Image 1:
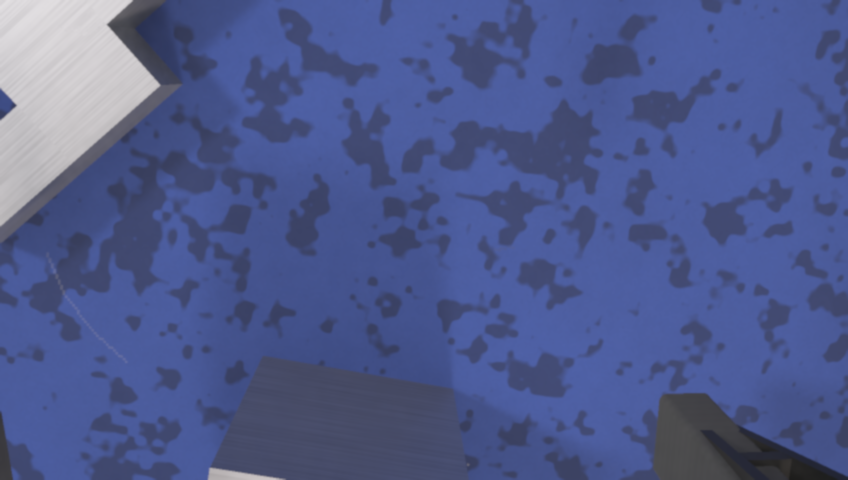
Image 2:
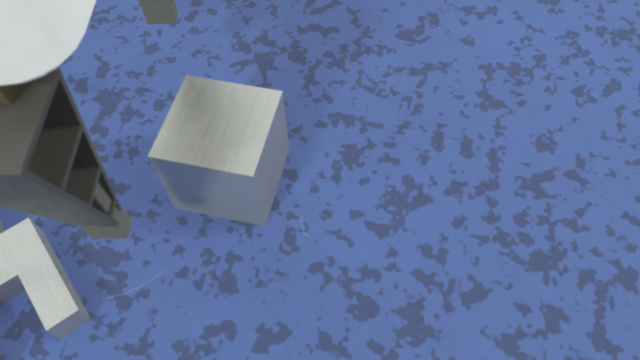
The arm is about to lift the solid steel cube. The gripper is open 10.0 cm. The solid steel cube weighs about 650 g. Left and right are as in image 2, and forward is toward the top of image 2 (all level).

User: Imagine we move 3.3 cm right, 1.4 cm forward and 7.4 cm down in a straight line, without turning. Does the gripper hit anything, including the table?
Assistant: Yes
